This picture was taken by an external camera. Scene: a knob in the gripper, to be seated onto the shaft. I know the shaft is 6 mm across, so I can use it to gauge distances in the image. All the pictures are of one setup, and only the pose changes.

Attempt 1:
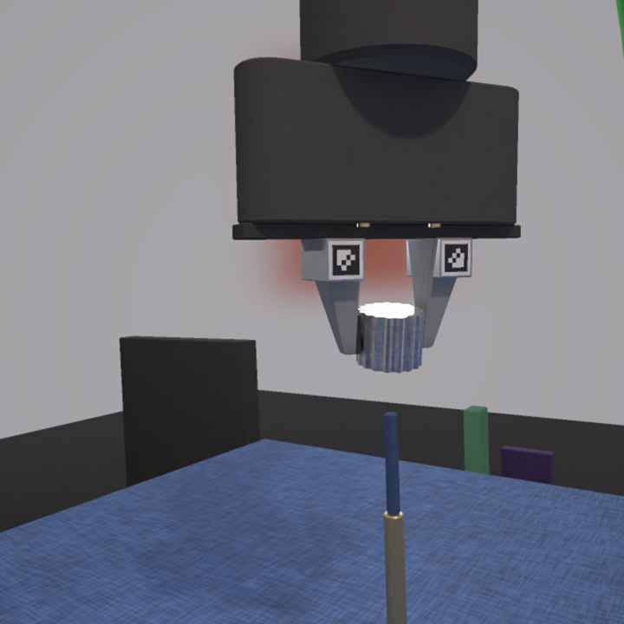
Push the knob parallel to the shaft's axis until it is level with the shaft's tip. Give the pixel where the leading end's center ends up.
(390, 414)
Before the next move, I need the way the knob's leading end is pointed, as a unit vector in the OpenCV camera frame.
[-0.01, 0.97, 0.23]

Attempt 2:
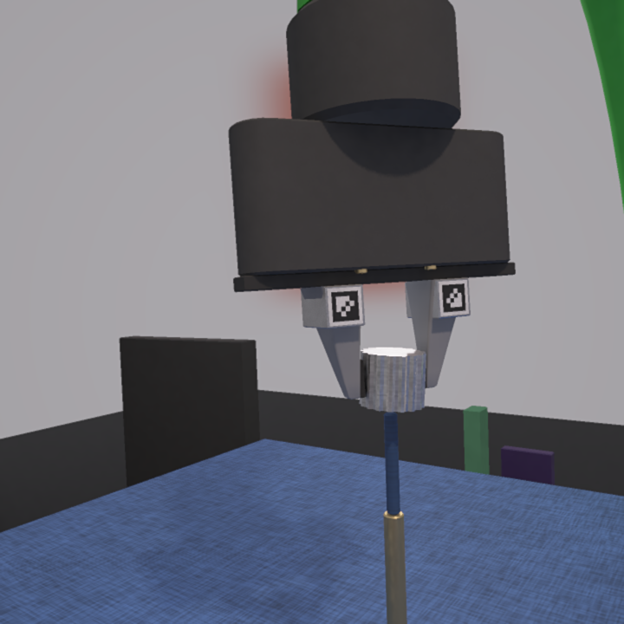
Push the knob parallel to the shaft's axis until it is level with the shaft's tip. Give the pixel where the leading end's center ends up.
(392, 414)
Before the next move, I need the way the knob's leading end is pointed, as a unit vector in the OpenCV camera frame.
[-0.02, 1.00, 0.07]

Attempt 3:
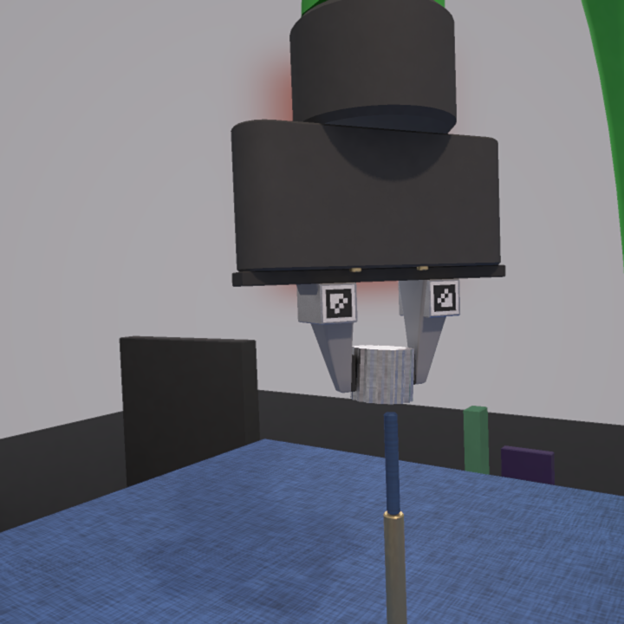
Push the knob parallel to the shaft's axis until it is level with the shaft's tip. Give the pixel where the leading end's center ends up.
(381, 410)
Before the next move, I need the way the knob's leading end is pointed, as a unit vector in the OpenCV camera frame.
[-0.03, 1.00, 0.01]

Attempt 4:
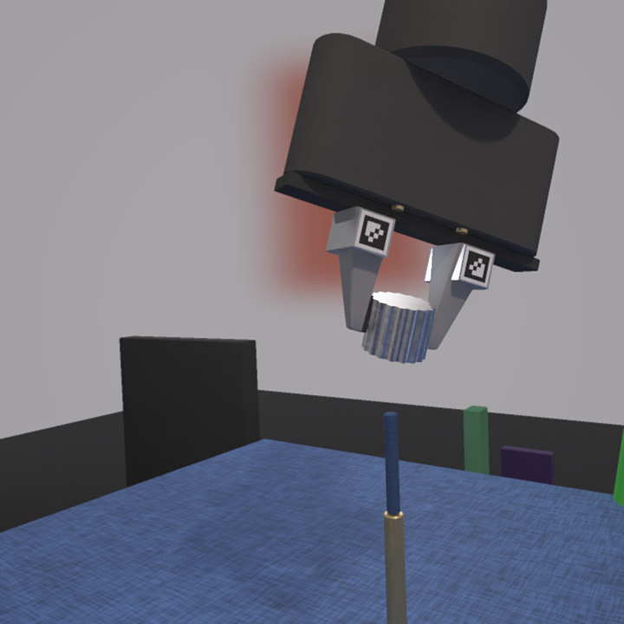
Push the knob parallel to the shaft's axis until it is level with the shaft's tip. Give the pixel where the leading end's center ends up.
(395, 412)
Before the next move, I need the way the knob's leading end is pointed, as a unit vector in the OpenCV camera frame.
[-0.16, 0.95, 0.26]

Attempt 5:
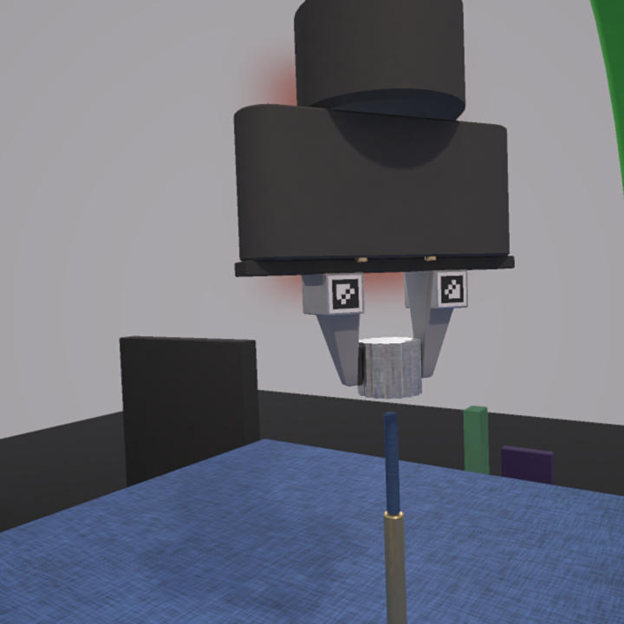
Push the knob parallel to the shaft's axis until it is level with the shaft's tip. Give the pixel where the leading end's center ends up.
(390, 412)
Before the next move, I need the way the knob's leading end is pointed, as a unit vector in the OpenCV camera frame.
[0.04, 1.00, 0.05]

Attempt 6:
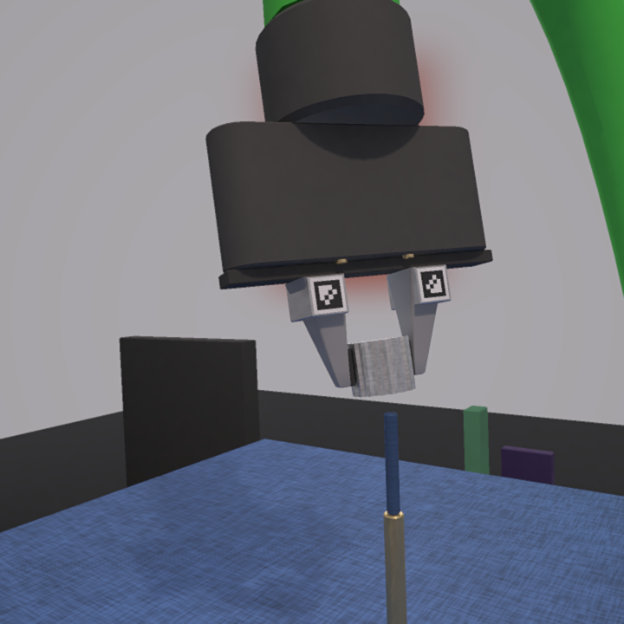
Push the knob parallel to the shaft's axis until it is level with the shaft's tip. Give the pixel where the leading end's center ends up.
(384, 412)
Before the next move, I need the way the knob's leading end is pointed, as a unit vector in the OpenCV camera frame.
[0.14, 0.99, -0.05]

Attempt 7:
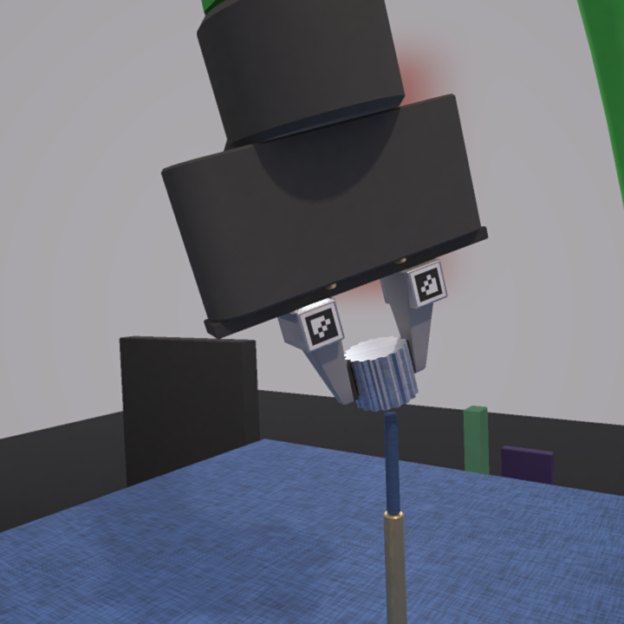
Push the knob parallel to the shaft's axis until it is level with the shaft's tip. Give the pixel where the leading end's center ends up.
(387, 412)
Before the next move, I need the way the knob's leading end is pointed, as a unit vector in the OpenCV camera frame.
[0.26, 0.94, 0.24]

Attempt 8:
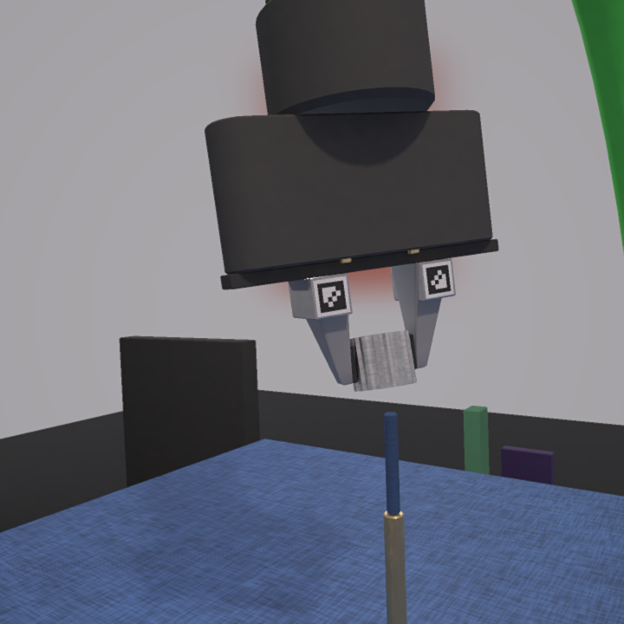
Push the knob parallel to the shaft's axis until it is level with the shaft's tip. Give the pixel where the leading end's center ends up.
(386, 411)
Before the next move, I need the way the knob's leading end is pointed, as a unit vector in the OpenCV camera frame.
[0.15, 0.98, -0.09]
